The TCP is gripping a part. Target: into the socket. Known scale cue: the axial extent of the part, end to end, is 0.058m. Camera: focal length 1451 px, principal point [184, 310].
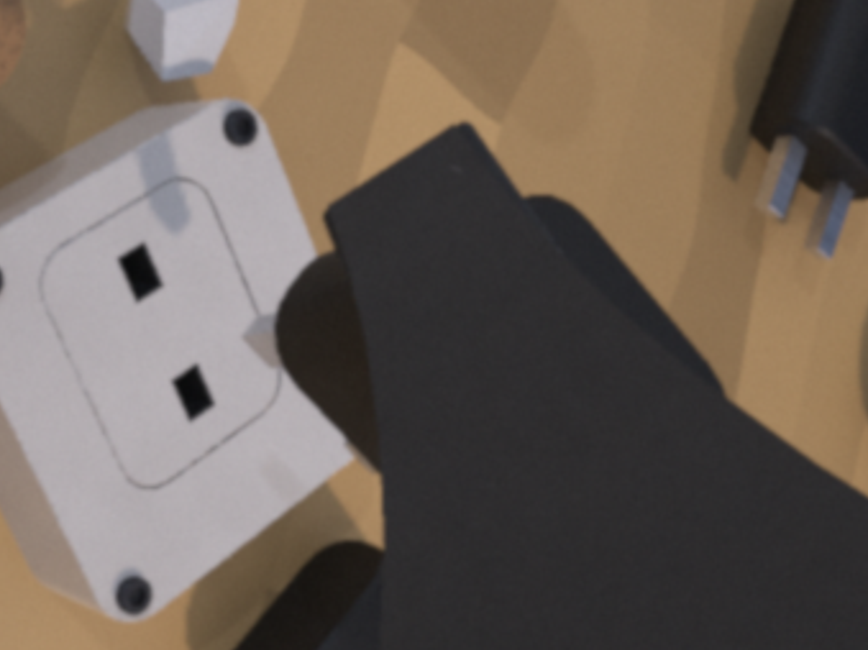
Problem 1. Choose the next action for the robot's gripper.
Swing the part's rear end 9 degrees toward the bottom of the picture and 7 degrees away from the viewer, pivoting on its tip. Twist it 16 degrees clockwise, as seen from its rear end. Move the part 6 mm toward the top of the picture and 4 mm toward the viewer. Then guide it straight in.

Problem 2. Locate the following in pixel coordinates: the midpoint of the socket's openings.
[167, 333]

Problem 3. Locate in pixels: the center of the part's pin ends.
[312, 396]

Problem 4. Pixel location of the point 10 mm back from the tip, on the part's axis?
[353, 391]

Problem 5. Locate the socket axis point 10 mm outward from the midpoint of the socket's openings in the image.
[203, 338]

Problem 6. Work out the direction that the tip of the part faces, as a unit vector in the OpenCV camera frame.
[-0.47, 0.12, 0.88]

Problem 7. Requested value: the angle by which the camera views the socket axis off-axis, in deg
34 degrees

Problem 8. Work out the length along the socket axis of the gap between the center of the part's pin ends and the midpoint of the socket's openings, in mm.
33 mm

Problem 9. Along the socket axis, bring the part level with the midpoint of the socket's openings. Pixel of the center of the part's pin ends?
[183, 374]

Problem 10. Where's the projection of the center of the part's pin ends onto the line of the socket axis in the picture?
[295, 350]

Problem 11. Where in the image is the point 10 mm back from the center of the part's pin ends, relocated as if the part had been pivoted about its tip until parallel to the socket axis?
[359, 404]
